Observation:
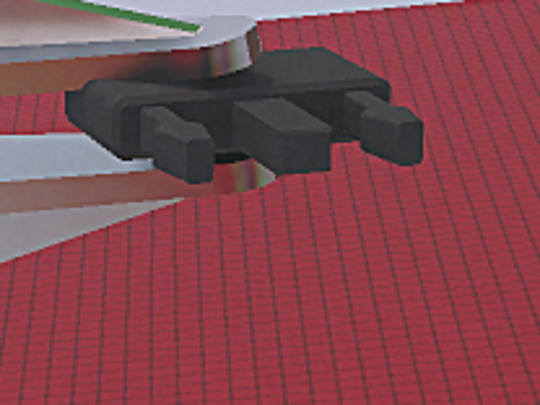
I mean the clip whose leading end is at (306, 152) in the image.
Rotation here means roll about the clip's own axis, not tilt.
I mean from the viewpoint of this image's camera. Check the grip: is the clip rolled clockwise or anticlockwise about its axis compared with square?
Clockwise

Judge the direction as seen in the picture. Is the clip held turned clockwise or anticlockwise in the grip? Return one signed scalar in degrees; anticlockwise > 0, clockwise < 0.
-13

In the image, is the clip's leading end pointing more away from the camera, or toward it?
Toward

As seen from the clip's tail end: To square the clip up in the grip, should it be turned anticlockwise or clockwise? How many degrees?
13 deg clockwise

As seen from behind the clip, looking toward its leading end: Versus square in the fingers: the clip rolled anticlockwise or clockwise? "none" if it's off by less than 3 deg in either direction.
Anticlockwise
